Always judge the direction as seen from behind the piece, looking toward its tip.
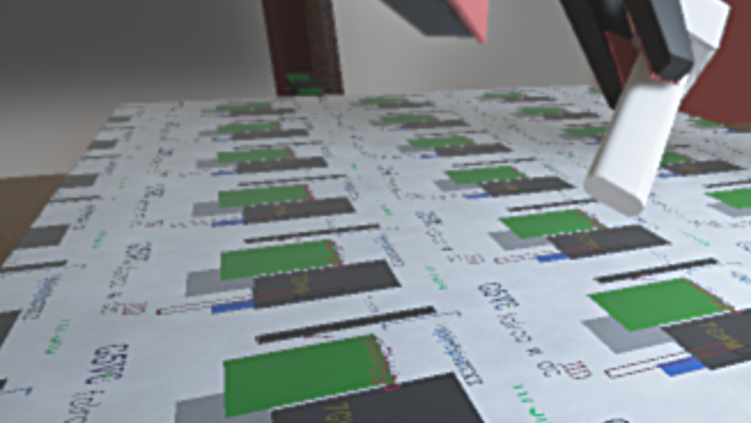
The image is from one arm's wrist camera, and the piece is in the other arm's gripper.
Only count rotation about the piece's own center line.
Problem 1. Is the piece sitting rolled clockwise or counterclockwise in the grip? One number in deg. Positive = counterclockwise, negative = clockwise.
-13.4
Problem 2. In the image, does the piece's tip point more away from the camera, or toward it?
Toward
